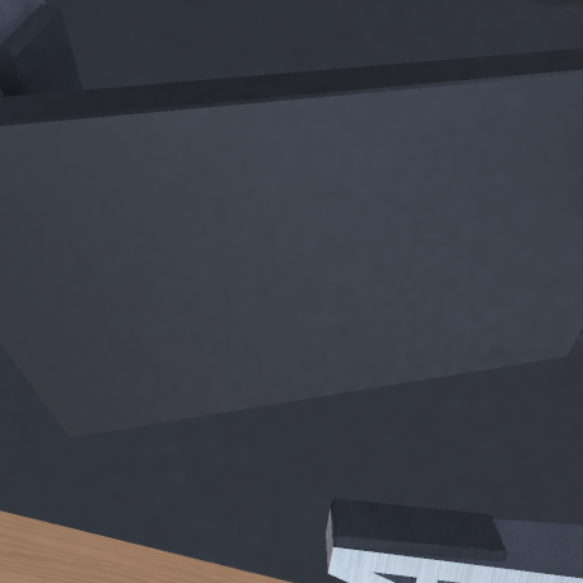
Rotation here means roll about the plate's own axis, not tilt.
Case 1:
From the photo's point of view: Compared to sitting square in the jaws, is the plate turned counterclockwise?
Yes
